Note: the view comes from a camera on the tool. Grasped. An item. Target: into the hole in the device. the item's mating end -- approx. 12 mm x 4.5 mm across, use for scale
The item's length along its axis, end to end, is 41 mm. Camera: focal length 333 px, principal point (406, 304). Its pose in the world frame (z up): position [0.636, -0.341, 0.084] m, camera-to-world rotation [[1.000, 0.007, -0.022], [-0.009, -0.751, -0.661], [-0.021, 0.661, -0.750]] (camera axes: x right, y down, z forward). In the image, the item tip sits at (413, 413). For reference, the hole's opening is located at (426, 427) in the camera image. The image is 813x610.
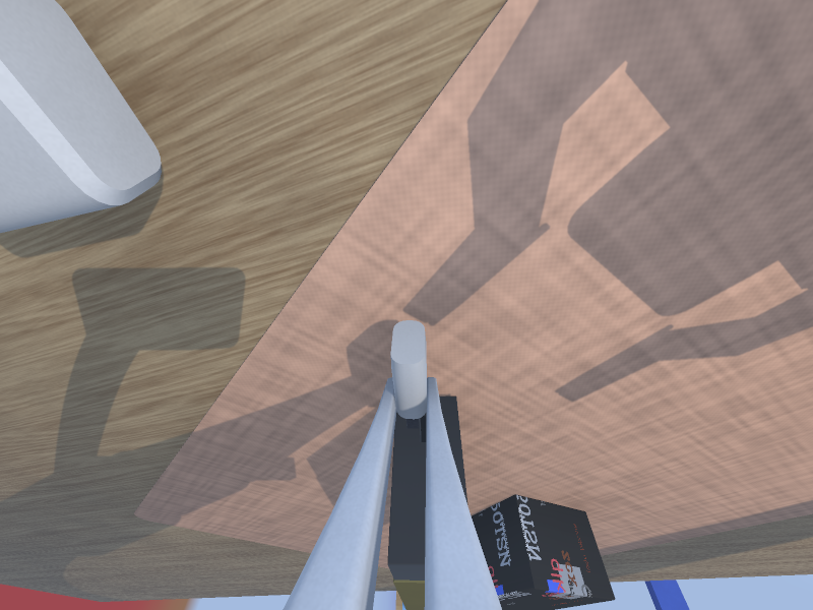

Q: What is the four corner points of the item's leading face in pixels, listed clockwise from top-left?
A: (408, 400), (419, 400), (419, 429), (406, 428)

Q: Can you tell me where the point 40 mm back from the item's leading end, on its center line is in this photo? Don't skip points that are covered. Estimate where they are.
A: (408, 342)

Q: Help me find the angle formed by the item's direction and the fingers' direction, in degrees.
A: 71°

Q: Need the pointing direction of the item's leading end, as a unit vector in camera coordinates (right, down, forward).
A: [0.05, 0.75, 0.66]

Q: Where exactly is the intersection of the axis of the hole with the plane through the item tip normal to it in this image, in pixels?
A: (425, 413)

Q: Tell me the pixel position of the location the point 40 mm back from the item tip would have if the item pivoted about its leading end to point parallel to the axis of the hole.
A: (406, 342)

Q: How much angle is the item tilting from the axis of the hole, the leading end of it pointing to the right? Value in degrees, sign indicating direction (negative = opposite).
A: -1

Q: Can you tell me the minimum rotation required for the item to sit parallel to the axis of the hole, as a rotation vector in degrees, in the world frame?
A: [0, 0, 1]

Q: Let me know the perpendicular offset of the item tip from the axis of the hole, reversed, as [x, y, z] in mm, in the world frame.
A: [4.4, 0.3, -0.1]

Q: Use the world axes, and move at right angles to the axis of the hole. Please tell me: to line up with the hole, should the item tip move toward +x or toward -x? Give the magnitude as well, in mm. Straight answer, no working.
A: +x, 4.4 mm

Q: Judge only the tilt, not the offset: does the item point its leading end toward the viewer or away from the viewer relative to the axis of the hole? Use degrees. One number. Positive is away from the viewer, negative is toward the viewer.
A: 0

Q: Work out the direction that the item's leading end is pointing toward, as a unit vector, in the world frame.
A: [0.04, -1.00, 0.00]

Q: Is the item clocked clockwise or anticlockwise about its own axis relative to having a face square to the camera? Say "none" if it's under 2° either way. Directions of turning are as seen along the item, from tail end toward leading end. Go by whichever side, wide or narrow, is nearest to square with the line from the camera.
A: Clockwise

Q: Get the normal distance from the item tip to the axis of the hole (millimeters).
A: 4.4 mm
